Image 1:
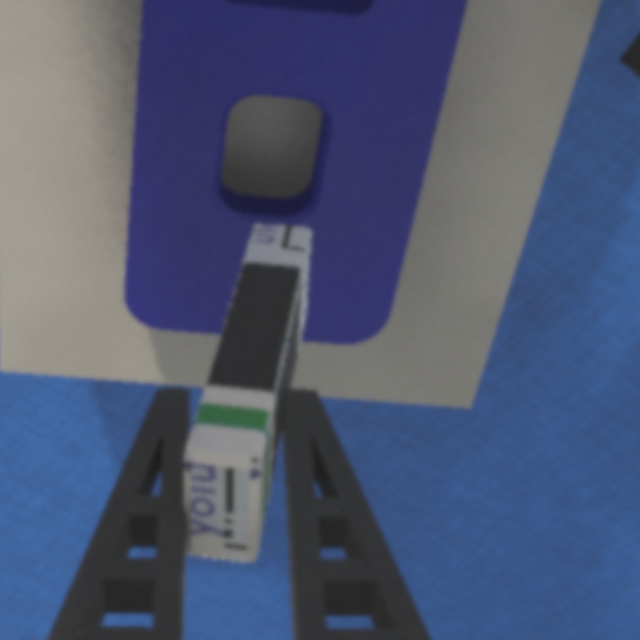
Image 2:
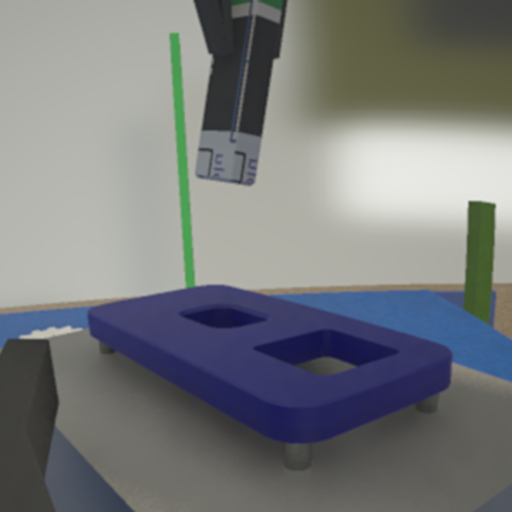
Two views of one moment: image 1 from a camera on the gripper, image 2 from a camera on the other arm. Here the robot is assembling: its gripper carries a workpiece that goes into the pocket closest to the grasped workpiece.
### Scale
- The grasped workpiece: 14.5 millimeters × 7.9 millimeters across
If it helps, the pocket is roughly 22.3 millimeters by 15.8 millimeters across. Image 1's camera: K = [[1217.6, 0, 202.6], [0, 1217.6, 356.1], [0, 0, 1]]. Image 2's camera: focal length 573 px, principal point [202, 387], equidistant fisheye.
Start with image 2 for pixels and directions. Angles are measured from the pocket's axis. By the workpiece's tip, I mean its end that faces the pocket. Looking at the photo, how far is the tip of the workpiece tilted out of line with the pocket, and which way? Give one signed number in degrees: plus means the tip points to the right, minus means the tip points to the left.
-11°
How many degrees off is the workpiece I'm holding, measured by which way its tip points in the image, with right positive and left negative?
-11°
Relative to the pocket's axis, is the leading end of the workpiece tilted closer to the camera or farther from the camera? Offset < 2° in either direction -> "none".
none
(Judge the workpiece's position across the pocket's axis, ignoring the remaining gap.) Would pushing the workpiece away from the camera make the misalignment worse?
No
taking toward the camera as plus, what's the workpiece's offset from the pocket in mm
+2 mm
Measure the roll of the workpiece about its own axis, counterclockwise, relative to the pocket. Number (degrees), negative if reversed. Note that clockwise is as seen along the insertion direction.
5
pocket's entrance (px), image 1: [271, 161]
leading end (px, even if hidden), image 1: [281, 268]
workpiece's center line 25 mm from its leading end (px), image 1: [256, 366]
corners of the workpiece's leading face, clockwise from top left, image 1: [261, 226], [305, 230], [300, 309], [258, 304]
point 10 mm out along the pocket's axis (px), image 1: [273, 194]
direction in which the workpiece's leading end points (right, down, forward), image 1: [0.17, -0.54, 0.82]
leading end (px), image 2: [223, 182]
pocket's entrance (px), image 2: [223, 315]
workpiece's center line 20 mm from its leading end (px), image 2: [235, 101]
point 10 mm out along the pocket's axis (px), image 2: [221, 276]
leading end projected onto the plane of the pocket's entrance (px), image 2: [230, 317]
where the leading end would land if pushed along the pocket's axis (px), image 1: [273, 145]
